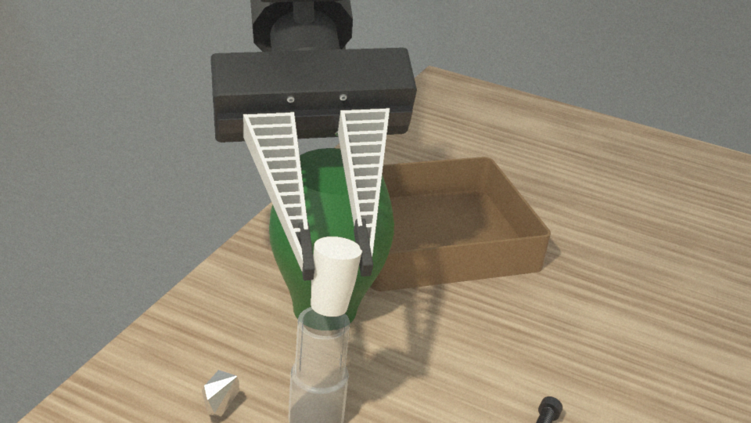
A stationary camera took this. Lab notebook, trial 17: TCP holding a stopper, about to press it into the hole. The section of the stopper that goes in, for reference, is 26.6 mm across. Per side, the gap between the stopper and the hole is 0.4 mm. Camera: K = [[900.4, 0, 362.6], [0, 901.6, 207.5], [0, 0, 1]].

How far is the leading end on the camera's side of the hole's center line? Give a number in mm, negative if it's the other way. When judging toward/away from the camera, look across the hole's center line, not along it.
14.8

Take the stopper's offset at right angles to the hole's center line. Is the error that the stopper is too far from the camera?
No

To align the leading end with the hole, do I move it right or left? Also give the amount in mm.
2.4 mm left

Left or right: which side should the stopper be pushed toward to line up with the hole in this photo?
left

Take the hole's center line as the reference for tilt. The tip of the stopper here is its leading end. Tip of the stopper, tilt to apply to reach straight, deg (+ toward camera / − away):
-8°

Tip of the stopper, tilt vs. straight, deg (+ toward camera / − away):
8°

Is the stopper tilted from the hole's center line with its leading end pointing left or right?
Left

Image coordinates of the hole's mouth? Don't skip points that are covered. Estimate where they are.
(323, 321)

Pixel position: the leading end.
(329, 306)

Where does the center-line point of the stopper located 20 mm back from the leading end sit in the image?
(333, 278)

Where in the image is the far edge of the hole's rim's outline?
(325, 307)

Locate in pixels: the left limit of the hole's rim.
(302, 319)

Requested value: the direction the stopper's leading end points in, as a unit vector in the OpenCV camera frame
[-0.15, 0.90, 0.41]

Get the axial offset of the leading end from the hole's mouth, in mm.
24.4

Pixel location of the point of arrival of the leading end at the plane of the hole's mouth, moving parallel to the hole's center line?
(326, 337)

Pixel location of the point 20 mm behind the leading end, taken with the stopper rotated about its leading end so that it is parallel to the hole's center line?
(331, 280)

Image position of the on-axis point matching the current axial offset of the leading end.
(326, 291)
